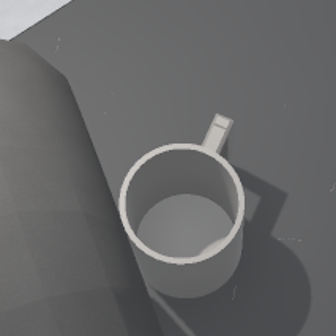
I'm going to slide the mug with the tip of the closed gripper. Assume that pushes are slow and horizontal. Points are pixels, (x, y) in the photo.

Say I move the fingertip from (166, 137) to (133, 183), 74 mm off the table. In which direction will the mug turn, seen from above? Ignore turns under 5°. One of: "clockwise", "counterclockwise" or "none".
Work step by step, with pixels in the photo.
In the photo, it goes mostly down.
The center of mass is at (188, 219). Projected to the push's height, it's at (187, 205).
The push's line passes left of the center of mass.
Pushing down, left of the center of mass, turns it counterclockwise.
Answer: counterclockwise
